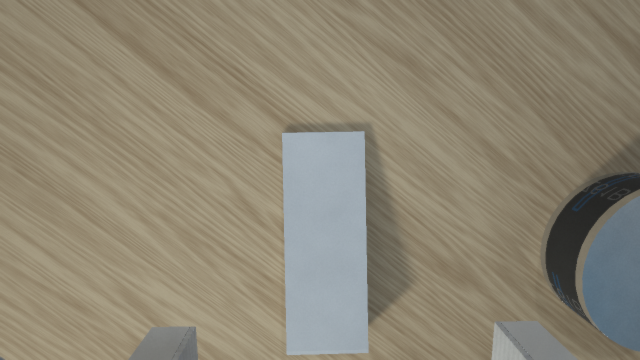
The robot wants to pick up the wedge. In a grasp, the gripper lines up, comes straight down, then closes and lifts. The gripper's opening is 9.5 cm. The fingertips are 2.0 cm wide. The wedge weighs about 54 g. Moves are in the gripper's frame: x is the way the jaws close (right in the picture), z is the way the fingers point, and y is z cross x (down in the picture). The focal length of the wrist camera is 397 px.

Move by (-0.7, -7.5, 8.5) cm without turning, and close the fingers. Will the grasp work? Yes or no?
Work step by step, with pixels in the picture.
Open fingertips: (223, 113) and (413, 112)
Their height above the table: 0.8 cm
Way in: clear.
Between the pads: nothing. They close 0.5 cm short of it.
Answer: No

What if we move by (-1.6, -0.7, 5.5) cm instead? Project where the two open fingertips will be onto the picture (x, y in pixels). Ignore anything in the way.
(196, 267) and (404, 264)

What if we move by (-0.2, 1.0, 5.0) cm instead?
(227, 306) and (438, 303)

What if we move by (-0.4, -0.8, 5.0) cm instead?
(220, 269) and (434, 266)

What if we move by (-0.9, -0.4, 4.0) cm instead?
(202, 287) and (429, 284)
